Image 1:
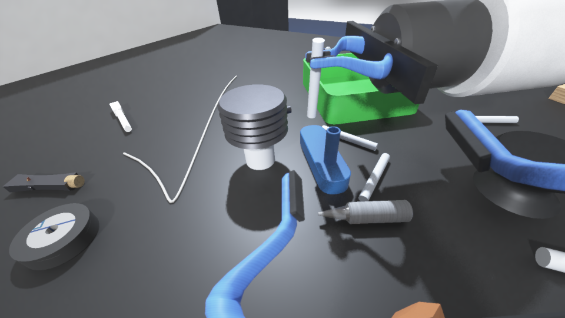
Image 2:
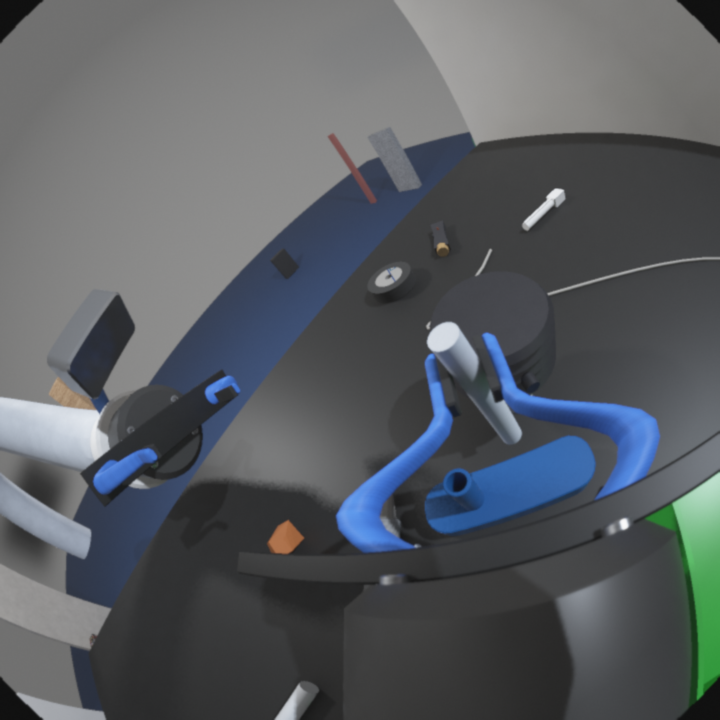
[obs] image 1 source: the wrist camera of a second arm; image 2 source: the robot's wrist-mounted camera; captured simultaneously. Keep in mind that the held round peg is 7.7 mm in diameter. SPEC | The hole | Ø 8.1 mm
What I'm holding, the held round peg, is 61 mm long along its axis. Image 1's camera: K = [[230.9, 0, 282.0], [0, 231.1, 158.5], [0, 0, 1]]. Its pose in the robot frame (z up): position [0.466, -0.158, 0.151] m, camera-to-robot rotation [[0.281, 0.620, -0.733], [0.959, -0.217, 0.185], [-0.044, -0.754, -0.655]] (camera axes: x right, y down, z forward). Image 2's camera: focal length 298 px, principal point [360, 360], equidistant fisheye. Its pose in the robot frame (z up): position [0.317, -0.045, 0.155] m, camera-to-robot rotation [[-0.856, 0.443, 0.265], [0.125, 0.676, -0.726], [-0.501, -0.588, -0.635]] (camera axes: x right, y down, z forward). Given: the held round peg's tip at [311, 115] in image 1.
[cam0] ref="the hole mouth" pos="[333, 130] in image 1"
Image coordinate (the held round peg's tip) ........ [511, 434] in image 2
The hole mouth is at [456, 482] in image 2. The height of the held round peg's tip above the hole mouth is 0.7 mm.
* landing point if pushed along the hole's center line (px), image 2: [511, 435]
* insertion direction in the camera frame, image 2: [0.50, 0.59, 0.63]
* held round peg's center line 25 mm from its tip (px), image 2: [493, 406]
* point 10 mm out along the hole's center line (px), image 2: [449, 474]
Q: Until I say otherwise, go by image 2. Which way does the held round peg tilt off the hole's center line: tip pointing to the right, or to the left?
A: right
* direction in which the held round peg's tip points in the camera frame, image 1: [0.02, 0.66, 0.76]
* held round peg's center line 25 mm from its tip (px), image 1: [314, 89]
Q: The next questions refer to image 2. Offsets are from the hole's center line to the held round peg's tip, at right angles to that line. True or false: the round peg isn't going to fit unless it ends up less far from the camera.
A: True
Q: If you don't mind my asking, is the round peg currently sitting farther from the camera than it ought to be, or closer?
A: farther
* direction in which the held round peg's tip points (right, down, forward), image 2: [0.62, 0.53, 0.58]
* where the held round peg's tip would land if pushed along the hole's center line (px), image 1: [311, 116]
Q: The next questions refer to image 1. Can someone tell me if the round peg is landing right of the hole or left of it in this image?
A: It's landing left of it.
